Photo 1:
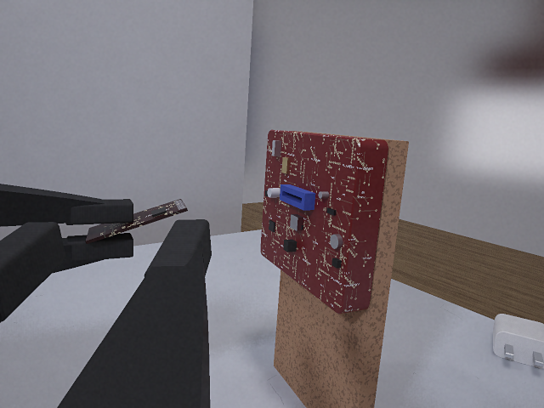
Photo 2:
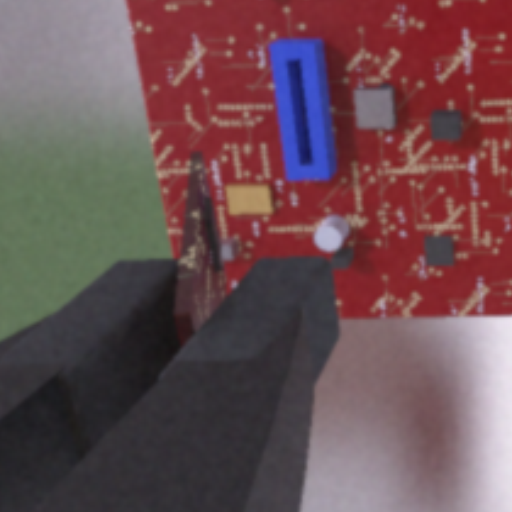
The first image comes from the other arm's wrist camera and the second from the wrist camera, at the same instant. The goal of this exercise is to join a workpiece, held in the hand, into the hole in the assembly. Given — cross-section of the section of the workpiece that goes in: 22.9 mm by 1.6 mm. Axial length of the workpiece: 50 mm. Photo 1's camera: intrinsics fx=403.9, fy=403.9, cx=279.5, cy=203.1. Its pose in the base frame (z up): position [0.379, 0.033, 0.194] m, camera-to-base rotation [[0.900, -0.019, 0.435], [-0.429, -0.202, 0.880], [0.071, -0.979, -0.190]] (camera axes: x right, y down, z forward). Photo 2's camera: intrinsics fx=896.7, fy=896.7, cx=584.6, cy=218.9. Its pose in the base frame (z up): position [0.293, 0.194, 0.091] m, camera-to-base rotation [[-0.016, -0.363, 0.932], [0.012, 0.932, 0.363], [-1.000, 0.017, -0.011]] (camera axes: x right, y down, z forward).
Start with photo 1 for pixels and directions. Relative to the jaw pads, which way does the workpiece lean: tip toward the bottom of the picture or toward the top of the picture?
up
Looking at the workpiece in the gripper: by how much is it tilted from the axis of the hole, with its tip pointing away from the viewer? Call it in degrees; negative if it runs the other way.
-10
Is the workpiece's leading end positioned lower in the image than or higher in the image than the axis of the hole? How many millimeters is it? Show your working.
Tip at (184, 204), hole at (291, 196)
Gap along the axis ≈ 63.8 mm
Pushed straight in, it lands at (289, 201)
Its miss has a component of 5.1 px toward the bottom of the picture
Scale that way ≈ 1.66 px/mm
Offset = 5.1 / 1.66 = 3.1 mm
So: 3.1 mm lower
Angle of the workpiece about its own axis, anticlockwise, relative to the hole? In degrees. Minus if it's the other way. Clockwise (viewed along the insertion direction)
0
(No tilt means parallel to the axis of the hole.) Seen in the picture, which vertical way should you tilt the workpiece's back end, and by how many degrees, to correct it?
Up, 17°
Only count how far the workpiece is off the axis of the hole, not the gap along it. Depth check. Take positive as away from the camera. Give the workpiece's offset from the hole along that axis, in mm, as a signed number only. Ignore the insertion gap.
+2.3
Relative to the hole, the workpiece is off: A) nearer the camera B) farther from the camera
B
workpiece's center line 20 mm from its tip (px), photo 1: (146, 216)
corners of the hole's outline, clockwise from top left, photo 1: (282, 190), (301, 198), (301, 203), (282, 195)
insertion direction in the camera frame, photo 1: [0.89, -0.02, 0.45]
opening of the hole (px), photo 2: (300, 113)
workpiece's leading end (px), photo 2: (209, 218)
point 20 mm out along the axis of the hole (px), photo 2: (272, 136)
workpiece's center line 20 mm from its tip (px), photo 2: (207, 277)
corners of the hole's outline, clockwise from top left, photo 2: (286, 59), (300, 59), (313, 165), (299, 166)
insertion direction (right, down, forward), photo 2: [-0.02, -0.35, 0.94]
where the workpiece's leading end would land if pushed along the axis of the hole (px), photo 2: (316, 120)
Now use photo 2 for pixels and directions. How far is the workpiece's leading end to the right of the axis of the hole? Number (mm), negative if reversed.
3.5
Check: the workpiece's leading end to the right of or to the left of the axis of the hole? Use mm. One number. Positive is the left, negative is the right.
-3.5
